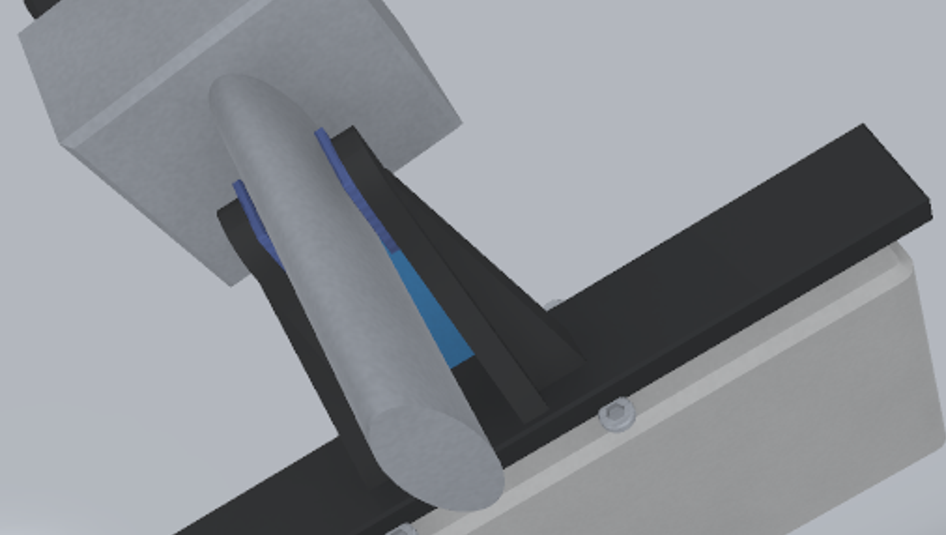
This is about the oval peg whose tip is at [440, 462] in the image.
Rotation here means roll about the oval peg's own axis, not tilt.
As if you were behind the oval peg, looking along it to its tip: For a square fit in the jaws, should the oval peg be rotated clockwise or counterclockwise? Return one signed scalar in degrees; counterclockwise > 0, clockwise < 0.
5.0

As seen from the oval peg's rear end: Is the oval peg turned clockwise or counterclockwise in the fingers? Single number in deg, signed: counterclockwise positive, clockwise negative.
-5.0

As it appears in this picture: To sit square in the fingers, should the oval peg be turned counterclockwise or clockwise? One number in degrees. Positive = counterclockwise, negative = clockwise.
-5.0

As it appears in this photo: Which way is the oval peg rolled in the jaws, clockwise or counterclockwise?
counterclockwise
